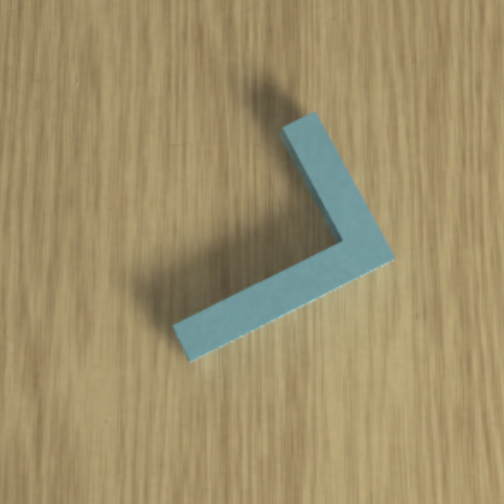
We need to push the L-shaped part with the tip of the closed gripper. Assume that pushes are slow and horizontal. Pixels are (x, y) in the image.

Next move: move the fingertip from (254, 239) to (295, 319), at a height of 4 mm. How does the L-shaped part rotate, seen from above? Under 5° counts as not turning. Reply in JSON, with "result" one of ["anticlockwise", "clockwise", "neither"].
{"result": "anticlockwise"}
